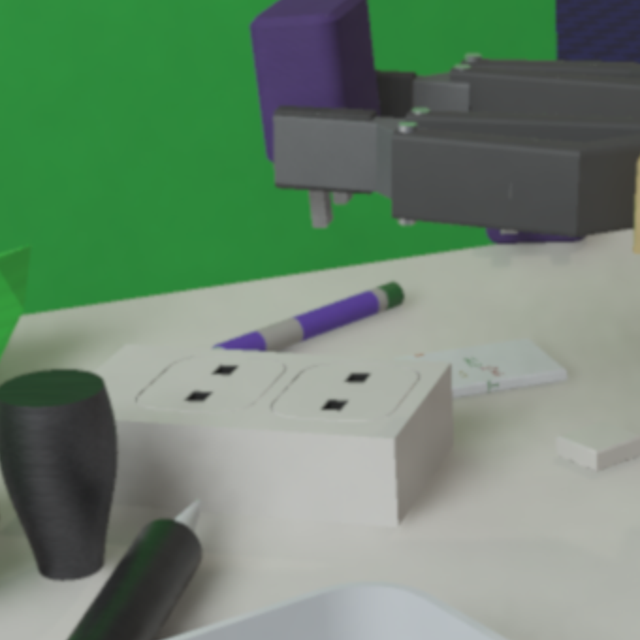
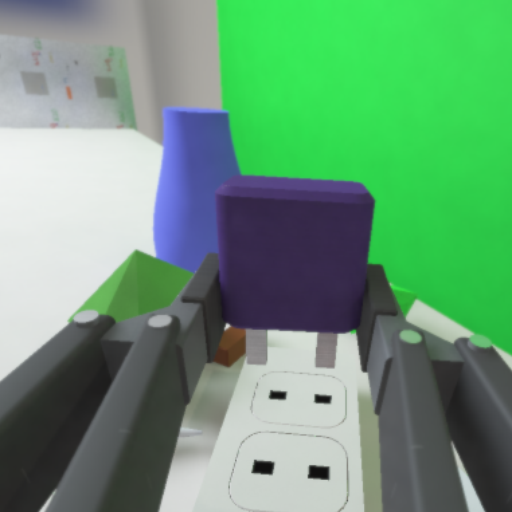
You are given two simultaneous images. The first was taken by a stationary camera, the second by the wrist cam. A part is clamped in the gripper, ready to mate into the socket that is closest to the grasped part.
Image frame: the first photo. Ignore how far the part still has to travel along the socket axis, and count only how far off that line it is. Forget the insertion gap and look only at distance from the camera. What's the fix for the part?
Move it away from the camera.
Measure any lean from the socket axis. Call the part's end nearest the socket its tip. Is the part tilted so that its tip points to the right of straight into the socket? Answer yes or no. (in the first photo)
yes
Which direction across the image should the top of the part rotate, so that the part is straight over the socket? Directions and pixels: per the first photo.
Right
